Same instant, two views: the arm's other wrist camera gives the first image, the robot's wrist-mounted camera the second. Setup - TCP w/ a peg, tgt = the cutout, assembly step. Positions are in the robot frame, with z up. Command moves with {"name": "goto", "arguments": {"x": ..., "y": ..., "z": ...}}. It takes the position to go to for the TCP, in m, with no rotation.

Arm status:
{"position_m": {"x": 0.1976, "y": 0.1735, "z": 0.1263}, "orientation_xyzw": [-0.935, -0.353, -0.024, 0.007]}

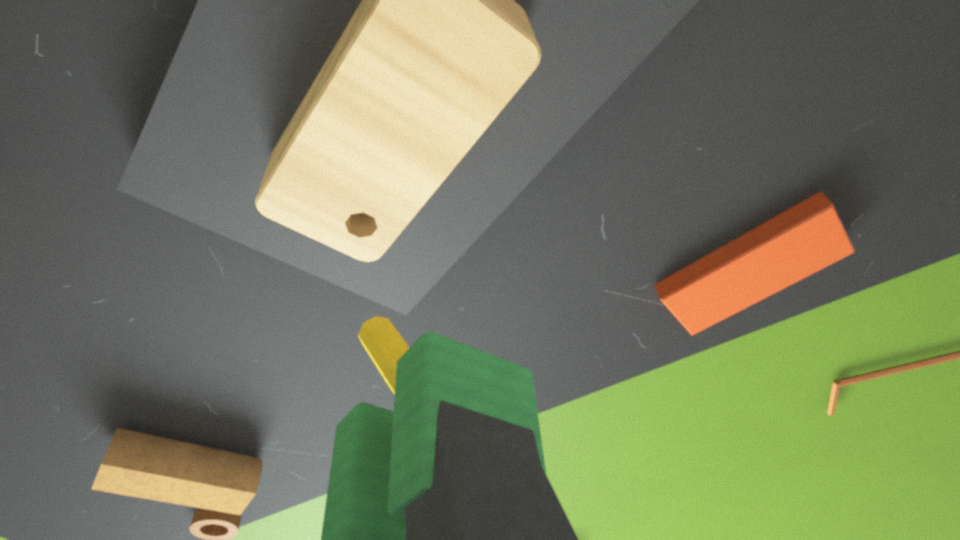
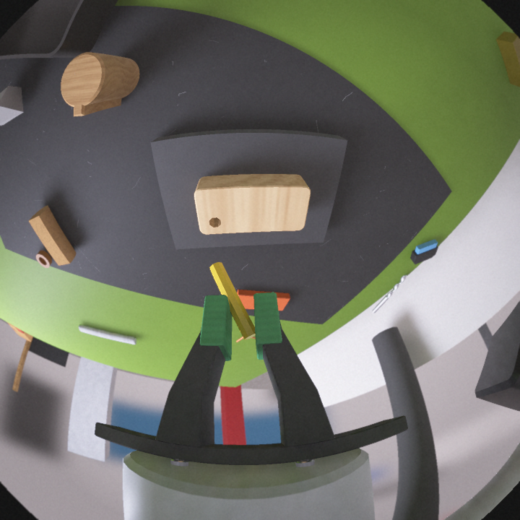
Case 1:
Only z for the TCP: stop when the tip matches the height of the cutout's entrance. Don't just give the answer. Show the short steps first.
Now at {"x": 0.1976, "y": 0.1735, "z": 0.1263}
Move by {"x": 0.0000, "y": 0.0000, "z": -0.0325}
x: 0.1976 + 0.0000 = 0.1976
y: 0.1735 + 0.0000 = 0.1735
z: 0.1263 - 0.0325 = 0.0938
=> {"name": "goto", "arguments": {"x": 0.1976, "y": 0.1735, "z": 0.0938}}
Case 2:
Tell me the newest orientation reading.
[-0.935, -0.353, -0.024, 0.007]
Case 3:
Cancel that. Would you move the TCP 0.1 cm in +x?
{"name": "goto", "arguments": {"x": 0.1986, "y": 0.1735, "z": 0.1263}}
